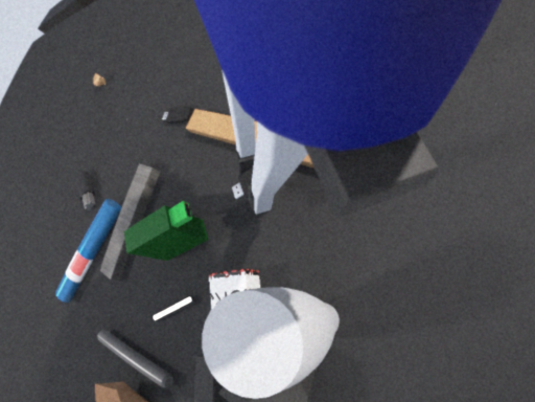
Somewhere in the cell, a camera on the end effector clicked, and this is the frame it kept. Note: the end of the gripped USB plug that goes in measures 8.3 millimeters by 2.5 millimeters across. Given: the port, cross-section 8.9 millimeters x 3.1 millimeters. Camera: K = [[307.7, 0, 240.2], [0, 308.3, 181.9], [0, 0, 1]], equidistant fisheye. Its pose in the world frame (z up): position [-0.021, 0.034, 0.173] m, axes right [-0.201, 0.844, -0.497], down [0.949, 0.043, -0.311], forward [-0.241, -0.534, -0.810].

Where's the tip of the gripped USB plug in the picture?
(234, 193)
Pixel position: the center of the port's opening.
(187, 209)
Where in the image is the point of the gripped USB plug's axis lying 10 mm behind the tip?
(247, 185)
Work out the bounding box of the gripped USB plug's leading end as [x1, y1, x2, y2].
[231, 187, 237, 199]
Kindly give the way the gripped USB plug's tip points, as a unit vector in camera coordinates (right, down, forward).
[-0.77, 0.48, 0.43]
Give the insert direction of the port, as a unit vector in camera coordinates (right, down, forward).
[-0.82, 0.48, 0.32]
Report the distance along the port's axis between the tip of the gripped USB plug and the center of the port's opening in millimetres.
28.2 mm
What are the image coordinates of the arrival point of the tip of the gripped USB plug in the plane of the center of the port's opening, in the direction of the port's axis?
(198, 213)
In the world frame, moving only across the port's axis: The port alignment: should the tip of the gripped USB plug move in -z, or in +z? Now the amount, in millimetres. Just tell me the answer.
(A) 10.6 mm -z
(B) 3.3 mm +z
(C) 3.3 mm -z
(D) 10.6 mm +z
D
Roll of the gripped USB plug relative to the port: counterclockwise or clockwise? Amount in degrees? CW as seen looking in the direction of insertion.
Can't tell exactly from this view: probably between 17 deg clockwise and 18 deg counterclockwise. I'd look again from closer, or from another side.
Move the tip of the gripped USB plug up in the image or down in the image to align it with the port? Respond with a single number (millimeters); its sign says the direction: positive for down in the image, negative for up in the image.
-5.4
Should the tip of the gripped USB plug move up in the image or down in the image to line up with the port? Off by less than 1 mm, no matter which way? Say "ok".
up
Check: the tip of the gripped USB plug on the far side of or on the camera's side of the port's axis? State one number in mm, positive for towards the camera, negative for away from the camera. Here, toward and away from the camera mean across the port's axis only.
-9.1
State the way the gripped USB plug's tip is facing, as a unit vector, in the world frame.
[0.51, -0.86, -0.11]
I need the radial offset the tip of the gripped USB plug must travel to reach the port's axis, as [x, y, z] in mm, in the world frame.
[0.1, 0.0, 10.6]
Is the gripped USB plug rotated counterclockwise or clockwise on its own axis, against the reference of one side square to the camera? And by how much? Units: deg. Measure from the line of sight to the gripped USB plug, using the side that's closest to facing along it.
Unclear from this view: somewhere between 54 deg clockwise and 18 deg clockwise. A closer look or another angle would help.
